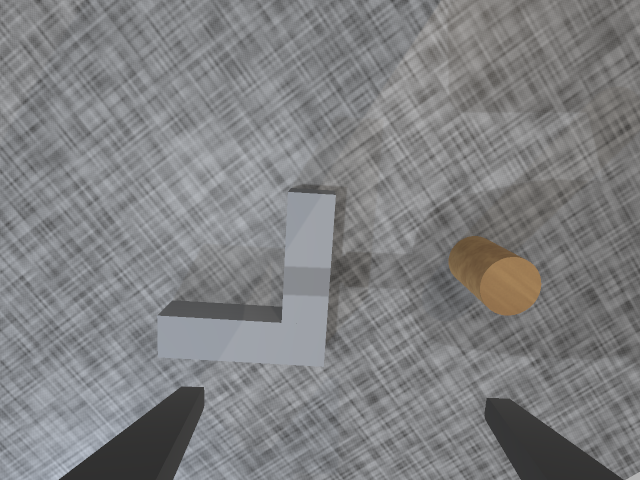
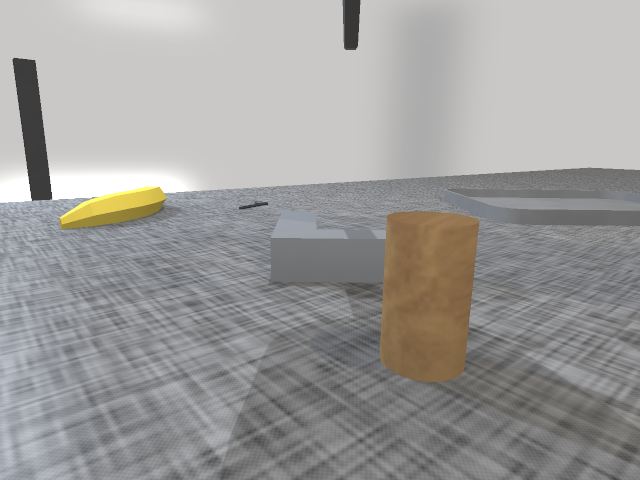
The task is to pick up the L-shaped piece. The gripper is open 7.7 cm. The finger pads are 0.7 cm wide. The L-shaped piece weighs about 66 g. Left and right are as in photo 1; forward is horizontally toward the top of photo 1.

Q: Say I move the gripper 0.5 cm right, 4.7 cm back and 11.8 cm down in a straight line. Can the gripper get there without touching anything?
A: No.
